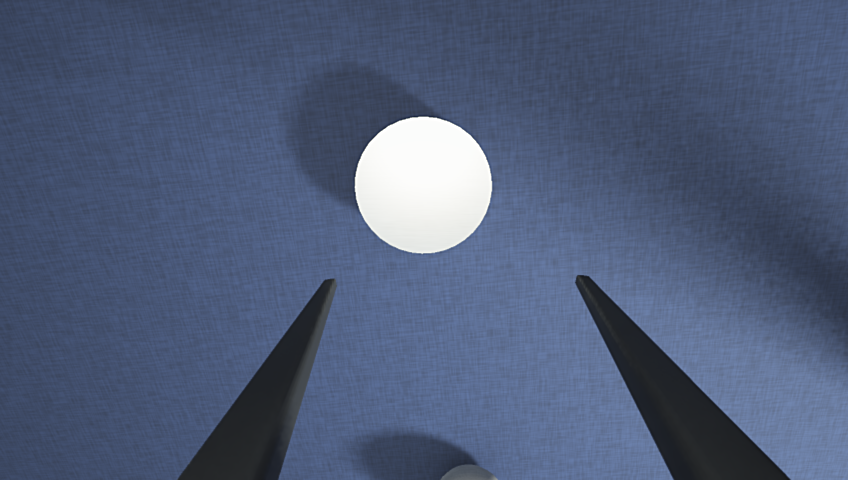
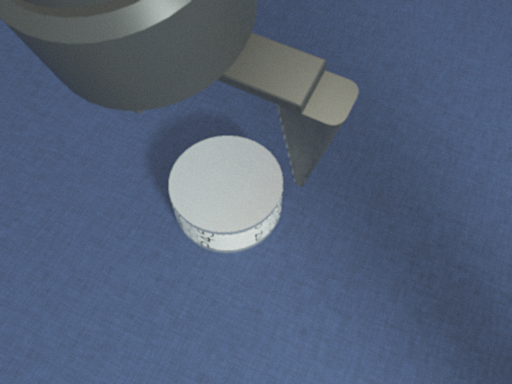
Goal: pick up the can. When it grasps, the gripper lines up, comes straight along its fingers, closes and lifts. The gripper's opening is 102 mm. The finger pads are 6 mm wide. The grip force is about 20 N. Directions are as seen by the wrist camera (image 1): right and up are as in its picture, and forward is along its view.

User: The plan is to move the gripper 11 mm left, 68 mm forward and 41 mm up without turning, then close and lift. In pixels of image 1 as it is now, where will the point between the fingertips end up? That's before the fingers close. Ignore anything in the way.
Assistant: (427, 201)

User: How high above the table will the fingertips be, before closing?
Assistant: 43 mm

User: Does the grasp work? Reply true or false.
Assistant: false
